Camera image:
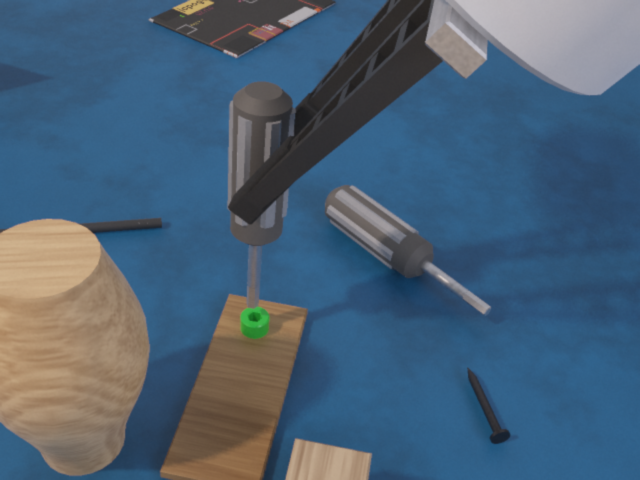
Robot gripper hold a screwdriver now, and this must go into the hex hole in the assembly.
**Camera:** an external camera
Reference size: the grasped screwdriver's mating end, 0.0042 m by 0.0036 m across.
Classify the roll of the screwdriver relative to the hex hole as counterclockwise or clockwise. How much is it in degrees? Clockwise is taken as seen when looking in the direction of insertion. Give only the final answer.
clockwise, 1.2°
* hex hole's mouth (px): [255, 316]
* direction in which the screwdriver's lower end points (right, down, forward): [-0.09, 0.76, 0.64]
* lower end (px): [252, 305]
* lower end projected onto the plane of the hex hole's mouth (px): [252, 315]
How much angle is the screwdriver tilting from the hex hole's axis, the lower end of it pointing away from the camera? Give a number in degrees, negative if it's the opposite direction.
-1.4
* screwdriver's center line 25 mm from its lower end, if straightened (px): [253, 250]
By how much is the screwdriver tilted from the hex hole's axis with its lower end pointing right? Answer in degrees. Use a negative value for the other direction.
-1.1
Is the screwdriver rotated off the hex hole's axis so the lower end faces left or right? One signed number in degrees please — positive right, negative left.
-1.1
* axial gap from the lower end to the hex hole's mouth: 5.1 mm
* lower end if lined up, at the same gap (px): [255, 305]
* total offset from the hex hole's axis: 1.0 mm
